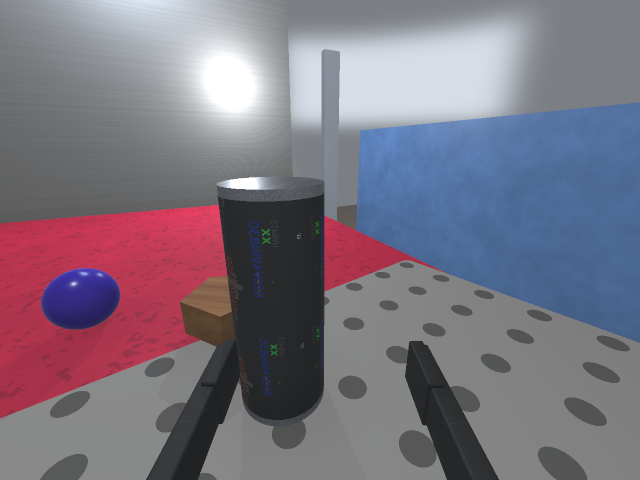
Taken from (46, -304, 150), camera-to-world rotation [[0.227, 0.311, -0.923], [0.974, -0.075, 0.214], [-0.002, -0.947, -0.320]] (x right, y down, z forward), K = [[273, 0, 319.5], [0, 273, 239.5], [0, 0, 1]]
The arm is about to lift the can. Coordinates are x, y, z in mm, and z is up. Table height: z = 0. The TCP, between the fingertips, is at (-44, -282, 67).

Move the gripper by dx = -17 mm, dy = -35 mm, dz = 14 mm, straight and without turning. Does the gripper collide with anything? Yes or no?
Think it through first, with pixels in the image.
Path of the gripper's tip: (322, 358) to (234, 317)
Height above the table: 67 mm to 81 mm
Nothing is in the way.
Answer: No

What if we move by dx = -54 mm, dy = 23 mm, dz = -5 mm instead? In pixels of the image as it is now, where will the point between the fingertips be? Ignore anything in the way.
(337, 296)

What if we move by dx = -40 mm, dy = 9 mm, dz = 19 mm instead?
(321, 274)

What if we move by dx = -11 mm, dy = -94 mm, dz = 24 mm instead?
(53, 327)

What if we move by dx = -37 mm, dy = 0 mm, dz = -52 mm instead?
(308, 384)

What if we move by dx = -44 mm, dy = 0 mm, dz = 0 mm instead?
(303, 302)

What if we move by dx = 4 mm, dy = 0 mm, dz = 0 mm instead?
(324, 366)

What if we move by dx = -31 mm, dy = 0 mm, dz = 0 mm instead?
(308, 316)
